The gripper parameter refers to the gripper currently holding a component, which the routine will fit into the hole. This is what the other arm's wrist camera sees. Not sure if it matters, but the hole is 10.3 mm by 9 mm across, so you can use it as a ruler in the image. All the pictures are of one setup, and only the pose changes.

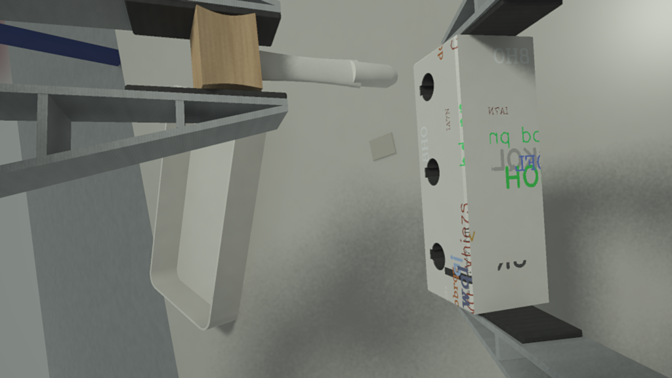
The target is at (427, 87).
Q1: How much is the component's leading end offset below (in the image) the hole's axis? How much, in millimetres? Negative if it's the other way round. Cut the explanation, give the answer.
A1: -3.3

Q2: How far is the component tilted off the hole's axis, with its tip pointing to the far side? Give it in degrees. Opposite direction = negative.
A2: 11

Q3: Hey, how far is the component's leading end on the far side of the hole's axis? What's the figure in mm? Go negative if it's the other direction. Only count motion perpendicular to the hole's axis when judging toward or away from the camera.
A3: 7.9

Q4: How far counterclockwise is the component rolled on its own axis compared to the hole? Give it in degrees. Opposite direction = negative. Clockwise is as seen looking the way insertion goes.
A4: 10

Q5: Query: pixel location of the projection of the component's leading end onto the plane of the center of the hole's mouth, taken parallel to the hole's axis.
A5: (417, 77)

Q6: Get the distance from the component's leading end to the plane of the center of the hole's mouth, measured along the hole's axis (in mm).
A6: 9.1

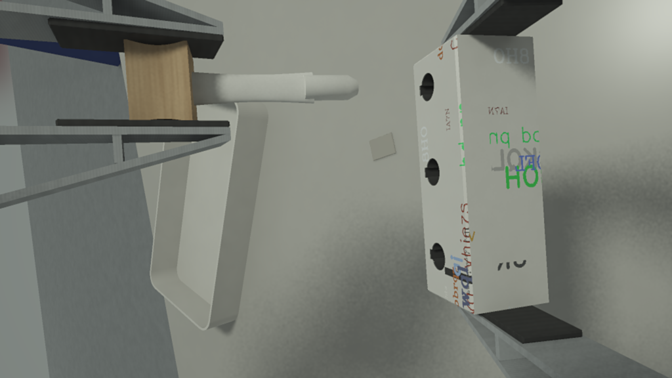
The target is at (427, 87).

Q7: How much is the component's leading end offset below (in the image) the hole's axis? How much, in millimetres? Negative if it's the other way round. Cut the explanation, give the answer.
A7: 0.0

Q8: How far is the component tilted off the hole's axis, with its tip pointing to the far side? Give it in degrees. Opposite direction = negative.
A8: 0

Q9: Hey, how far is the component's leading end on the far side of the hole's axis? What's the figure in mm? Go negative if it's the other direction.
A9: 0.0

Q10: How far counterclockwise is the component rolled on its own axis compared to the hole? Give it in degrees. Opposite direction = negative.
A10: 0

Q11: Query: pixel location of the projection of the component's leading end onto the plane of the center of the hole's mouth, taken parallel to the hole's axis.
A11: (427, 87)

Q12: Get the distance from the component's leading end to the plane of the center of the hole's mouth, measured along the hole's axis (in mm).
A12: 25.4

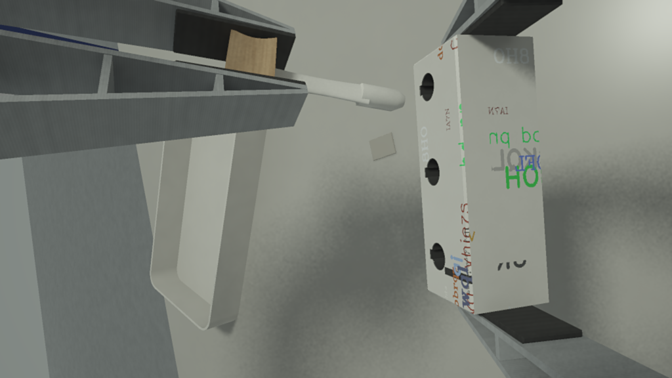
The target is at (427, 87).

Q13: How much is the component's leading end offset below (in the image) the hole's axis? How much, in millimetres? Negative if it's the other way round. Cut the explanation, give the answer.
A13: 5.0

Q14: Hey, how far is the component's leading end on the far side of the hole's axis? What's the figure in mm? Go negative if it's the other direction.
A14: 19.1

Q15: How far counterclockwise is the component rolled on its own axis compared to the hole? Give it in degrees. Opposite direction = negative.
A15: 33

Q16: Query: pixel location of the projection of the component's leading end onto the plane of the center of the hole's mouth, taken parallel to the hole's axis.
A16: (404, 101)

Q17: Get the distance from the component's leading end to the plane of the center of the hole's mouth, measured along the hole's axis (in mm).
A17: 0.6
